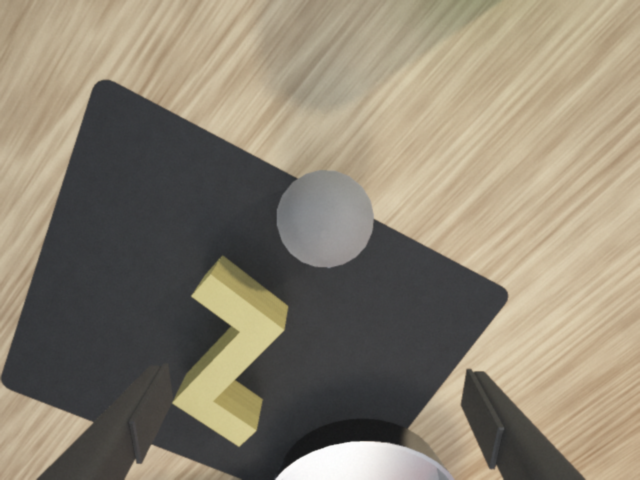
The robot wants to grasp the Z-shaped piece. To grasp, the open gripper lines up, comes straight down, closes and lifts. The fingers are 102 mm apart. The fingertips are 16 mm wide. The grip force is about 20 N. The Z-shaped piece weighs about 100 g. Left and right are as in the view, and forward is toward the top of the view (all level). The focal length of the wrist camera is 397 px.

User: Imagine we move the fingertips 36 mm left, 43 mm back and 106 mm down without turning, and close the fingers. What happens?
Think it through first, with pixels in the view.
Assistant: Open fingertips: [183, 324] and [343, 326]
Their height above the table: 35 mm
Way in: clear.
Between the pads: nothing. They close 3 mm short of it.
Answer: The fingers miss it, and close on air.

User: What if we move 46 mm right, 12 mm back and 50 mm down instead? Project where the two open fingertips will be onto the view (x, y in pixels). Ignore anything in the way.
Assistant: [307, 332] and [520, 335]

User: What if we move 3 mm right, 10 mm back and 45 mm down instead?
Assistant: [215, 334] and [434, 337]
